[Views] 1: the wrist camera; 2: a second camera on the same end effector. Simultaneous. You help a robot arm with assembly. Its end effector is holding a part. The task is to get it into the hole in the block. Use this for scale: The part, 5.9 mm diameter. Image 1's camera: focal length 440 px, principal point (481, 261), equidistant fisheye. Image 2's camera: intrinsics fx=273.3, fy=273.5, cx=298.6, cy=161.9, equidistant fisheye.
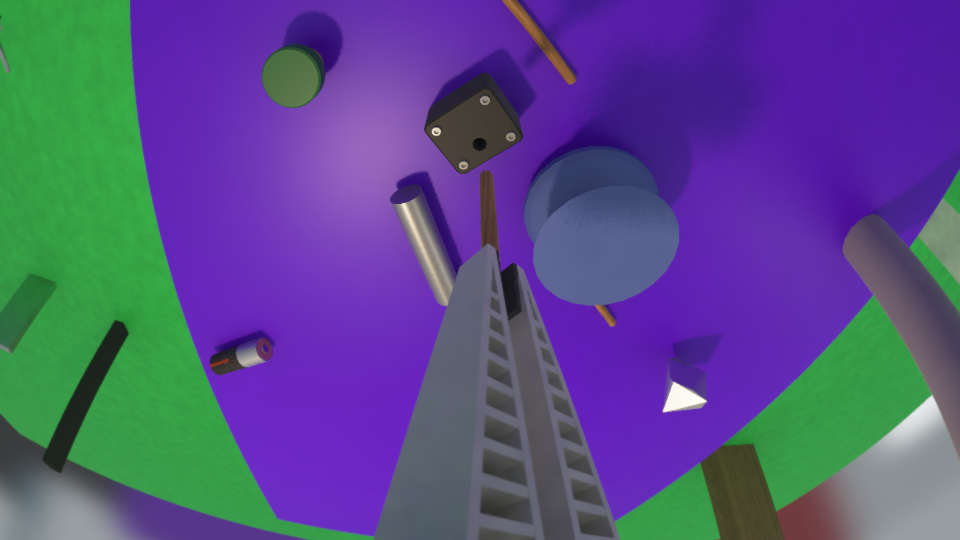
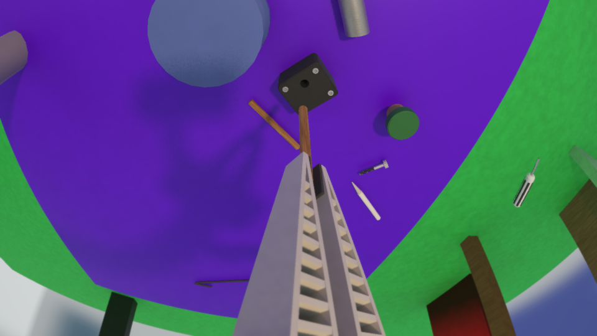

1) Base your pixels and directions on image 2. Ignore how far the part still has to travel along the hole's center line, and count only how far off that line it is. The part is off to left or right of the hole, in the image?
Left
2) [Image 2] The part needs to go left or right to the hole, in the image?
Right
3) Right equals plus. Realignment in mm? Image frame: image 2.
2.5 mm
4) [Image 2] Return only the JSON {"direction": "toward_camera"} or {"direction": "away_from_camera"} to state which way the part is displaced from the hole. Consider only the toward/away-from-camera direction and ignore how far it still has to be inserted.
{"direction": "away_from_camera"}
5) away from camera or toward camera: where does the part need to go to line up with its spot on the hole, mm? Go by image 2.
toward camera, 2.3 mm
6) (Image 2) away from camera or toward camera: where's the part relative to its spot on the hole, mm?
away from camera, 2.3 mm
